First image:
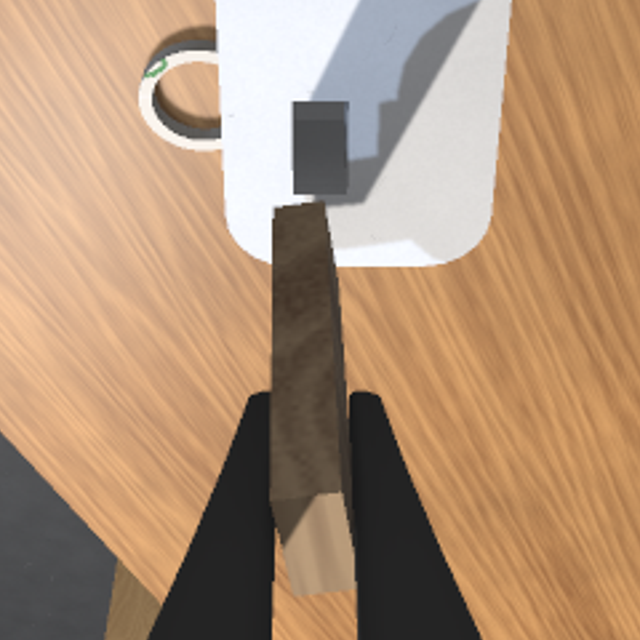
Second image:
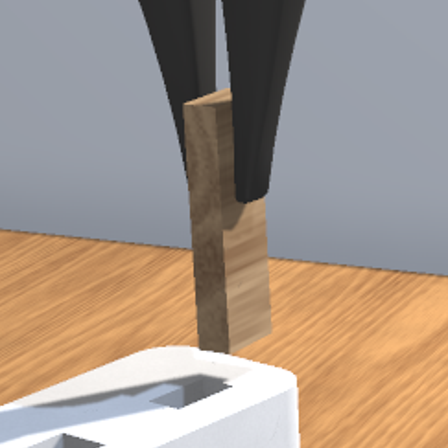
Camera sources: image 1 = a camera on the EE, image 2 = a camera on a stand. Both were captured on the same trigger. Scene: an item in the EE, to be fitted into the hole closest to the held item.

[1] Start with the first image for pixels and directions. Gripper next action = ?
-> Roll the item 8 deg clockwise, as seen from its tail end. Shift the item 2.2 mm to the right and 13.3 mm toward the viewer. Then push it straight in.

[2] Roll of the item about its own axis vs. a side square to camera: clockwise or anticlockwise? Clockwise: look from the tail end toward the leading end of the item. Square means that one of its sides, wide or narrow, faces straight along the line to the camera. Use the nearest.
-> anticlockwise

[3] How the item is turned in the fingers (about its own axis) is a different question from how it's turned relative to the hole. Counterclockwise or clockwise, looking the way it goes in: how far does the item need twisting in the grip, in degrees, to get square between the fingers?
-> clockwise, 8 degrees

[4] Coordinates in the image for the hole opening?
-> (320, 148)

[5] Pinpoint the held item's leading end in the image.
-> (306, 246)

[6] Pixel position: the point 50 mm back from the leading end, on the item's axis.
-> (315, 498)

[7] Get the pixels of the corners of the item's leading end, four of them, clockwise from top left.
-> (272, 207), (324, 200), (339, 284), (289, 290)

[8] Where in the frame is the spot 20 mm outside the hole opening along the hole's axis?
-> (320, 220)

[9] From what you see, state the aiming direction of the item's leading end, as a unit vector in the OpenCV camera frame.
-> [-0.03, -0.48, 0.88]

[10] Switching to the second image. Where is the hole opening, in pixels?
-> (191, 393)

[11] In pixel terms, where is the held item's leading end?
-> (235, 341)

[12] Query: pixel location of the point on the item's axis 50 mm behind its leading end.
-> (223, 127)

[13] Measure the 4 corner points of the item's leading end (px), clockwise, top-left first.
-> (198, 350), (241, 328), (272, 333), (230, 354)

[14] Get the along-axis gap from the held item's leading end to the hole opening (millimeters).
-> 9.2 mm

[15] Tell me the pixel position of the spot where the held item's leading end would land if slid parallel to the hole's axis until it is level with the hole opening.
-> (237, 379)

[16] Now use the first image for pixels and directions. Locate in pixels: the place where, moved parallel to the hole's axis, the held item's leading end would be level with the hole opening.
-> (307, 213)
